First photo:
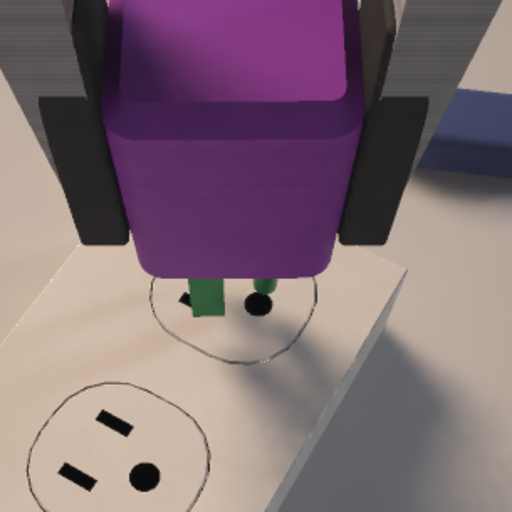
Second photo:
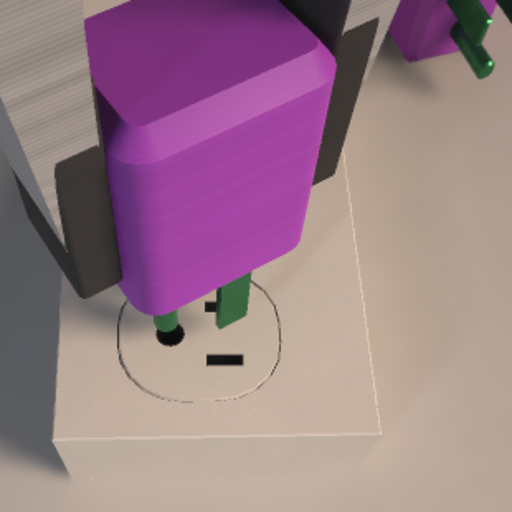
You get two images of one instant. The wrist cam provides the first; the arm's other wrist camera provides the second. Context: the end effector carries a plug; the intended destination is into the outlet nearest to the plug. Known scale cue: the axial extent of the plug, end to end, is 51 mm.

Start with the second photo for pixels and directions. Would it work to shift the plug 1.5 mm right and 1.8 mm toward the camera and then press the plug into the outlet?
No. Swing the plug's top 2° toward the camera, pivoting on its tip. Twist it 30° clockwise, as seen from its top. Then make that move, and slide it straight in.
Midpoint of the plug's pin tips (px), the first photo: [235, 285]
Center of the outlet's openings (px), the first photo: [233, 291]
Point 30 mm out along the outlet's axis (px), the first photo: [233, 176]
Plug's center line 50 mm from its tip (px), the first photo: [232, 37]
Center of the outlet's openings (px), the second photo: [198, 333]
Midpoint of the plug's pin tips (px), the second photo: [191, 310]
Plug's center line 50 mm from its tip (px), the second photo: [186, 43]
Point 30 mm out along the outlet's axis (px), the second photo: [202, 224]
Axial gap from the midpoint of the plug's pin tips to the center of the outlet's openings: 5.3 mm
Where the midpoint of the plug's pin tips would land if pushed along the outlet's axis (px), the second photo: [191, 325]
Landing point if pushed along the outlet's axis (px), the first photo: [235, 301]
